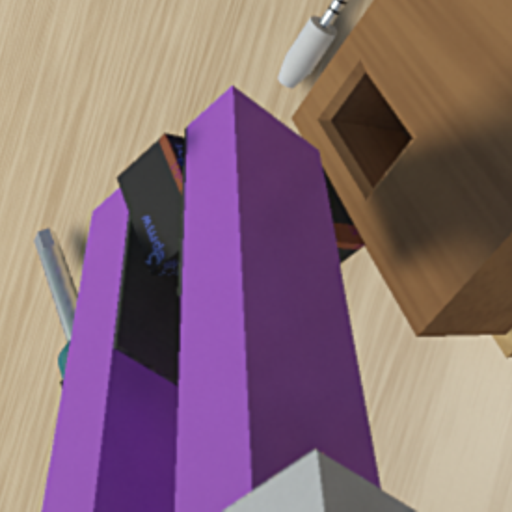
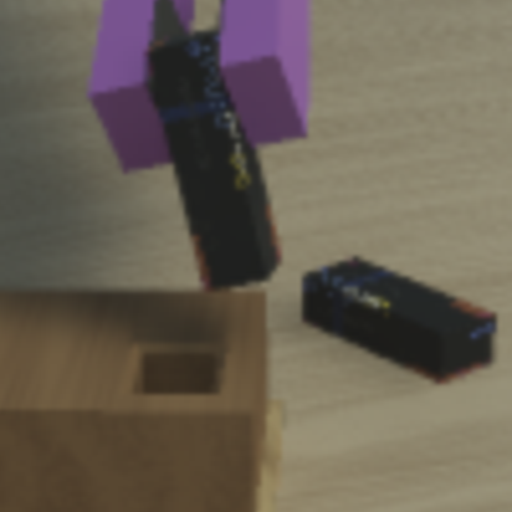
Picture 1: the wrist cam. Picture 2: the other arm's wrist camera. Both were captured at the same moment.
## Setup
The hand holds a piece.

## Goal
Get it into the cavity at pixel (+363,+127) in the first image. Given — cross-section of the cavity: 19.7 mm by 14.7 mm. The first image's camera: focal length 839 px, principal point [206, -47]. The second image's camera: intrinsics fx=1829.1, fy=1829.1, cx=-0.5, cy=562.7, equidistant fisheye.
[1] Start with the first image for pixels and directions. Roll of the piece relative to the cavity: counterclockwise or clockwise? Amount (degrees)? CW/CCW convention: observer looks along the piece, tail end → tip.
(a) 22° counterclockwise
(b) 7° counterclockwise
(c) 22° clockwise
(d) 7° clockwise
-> d
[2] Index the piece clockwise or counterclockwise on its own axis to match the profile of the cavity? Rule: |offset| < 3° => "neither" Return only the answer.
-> counterclockwise
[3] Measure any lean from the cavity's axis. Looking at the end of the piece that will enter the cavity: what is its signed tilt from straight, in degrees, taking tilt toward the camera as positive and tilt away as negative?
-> -15°
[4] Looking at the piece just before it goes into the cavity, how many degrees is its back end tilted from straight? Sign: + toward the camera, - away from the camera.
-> +15°
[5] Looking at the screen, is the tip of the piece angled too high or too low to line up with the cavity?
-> Too low
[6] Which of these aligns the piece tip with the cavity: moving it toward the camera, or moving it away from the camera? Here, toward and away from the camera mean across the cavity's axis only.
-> away
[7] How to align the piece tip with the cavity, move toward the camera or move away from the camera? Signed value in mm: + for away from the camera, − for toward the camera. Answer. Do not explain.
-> 2.7
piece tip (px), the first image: [321, 222]
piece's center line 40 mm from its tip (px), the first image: [185, 205]
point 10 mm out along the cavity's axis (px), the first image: [327, 122]
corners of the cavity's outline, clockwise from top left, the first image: [360, 70], [407, 137], [366, 188], [324, 119]
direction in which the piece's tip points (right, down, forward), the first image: [0.64, 0.30, 0.71]
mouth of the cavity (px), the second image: [175, 367]
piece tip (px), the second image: [244, 276]
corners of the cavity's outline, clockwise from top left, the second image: [141, 345], [218, 346], [211, 391], [129, 390]
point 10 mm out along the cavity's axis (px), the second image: [173, 318]
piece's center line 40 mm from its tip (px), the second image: [194, 70]
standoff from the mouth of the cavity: 12.2 mm
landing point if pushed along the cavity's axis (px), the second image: [245, 335]
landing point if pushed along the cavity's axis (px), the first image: [366, 225]
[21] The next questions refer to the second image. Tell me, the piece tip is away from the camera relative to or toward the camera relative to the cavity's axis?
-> away
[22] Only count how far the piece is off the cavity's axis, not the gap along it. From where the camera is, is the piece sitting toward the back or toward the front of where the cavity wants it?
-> back
